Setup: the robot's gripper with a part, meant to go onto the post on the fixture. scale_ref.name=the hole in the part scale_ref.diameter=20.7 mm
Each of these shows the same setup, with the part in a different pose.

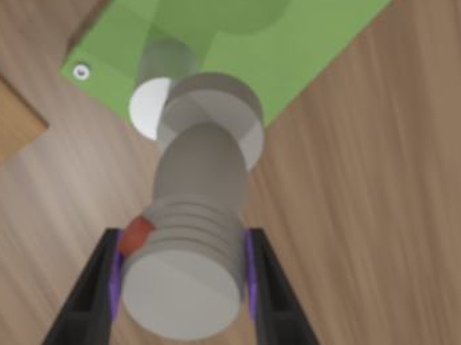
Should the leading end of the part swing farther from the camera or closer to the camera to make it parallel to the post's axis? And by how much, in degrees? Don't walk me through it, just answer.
farther, 1 degree
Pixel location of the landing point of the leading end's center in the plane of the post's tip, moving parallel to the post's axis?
(212, 110)

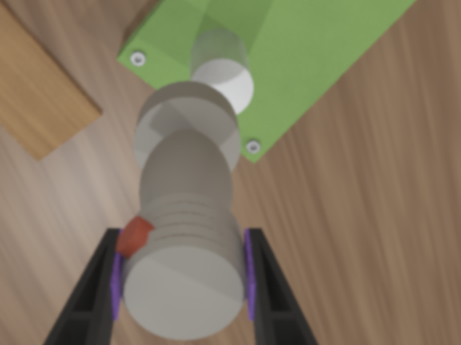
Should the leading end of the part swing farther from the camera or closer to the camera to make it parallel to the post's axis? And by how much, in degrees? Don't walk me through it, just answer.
0 degrees
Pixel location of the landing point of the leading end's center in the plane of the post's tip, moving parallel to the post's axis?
(188, 94)

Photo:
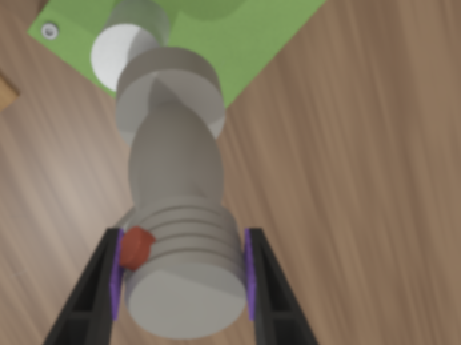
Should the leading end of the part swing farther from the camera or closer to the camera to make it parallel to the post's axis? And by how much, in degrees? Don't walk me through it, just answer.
farther, 10 degrees
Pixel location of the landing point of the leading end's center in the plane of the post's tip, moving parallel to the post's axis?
(169, 84)

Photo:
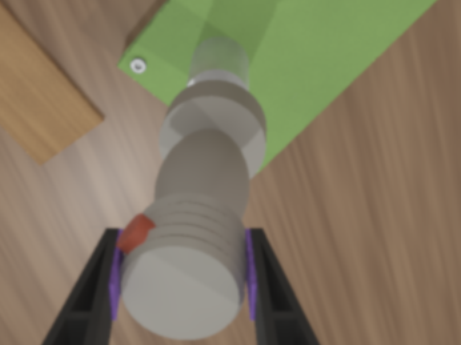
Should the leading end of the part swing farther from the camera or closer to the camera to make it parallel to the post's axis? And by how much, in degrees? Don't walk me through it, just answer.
0 degrees
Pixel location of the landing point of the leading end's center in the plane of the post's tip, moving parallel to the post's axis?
(218, 99)

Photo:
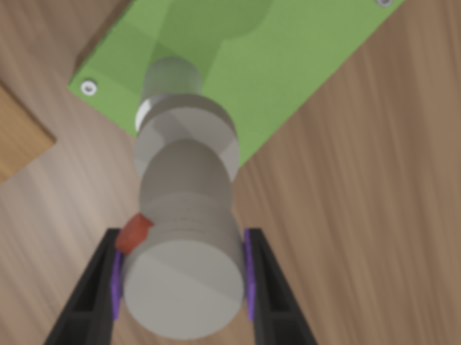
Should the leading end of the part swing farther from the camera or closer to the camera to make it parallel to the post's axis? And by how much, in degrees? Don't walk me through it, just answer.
closer, 4 degrees
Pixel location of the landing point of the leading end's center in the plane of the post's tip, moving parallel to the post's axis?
(187, 124)

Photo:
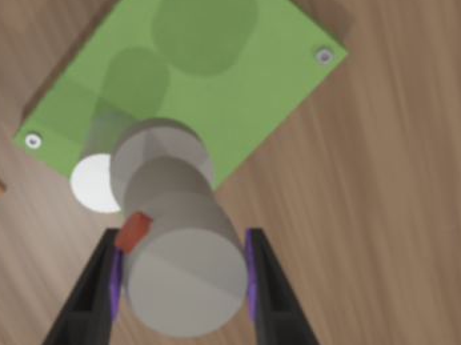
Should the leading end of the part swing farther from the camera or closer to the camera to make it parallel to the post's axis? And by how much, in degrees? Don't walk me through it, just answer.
closer, 12 degrees
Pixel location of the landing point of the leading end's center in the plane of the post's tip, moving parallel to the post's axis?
(159, 157)

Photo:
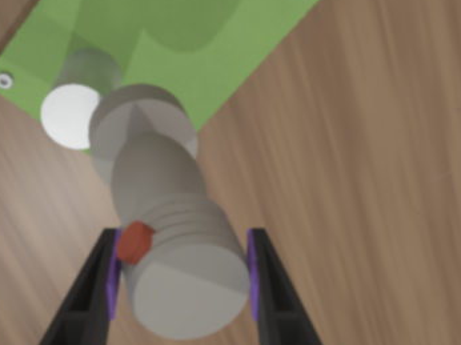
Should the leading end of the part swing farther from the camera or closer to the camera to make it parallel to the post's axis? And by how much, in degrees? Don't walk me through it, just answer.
closer, 4 degrees
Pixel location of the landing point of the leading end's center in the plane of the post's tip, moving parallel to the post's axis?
(140, 124)

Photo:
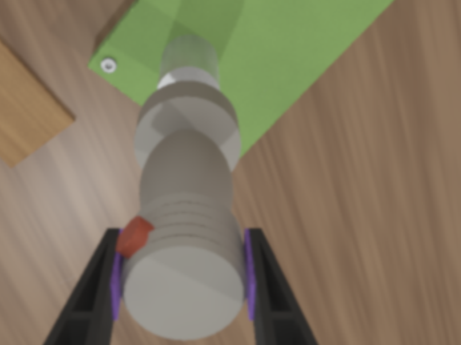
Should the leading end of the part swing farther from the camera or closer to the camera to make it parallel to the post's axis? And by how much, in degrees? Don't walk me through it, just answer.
0 degrees
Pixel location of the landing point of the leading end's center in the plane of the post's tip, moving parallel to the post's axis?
(188, 96)
